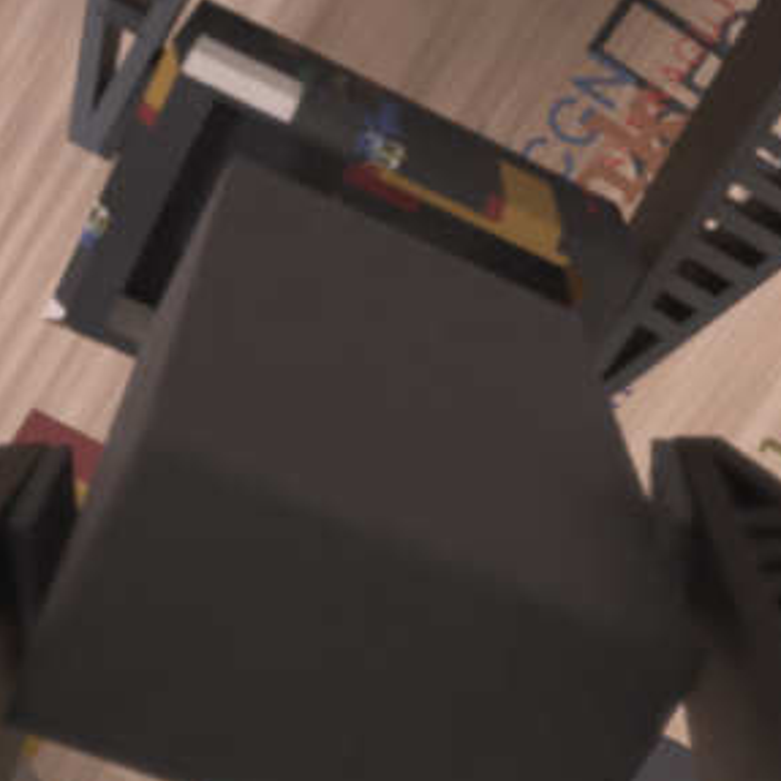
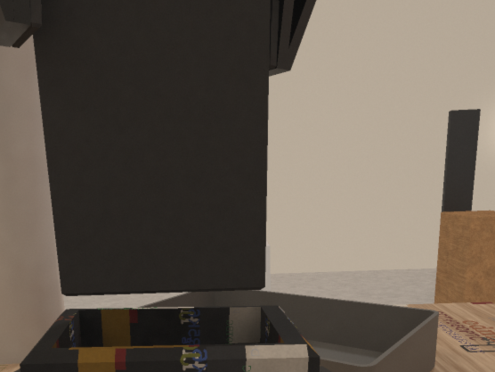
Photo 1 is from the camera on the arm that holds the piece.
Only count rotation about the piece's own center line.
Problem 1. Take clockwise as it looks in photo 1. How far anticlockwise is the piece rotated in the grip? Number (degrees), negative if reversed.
-27

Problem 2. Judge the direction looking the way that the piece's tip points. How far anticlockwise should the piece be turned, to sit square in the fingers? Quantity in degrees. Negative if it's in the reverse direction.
27

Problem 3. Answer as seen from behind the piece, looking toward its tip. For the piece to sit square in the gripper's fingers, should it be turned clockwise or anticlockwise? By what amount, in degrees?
27° anticlockwise

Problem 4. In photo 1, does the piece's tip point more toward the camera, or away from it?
away
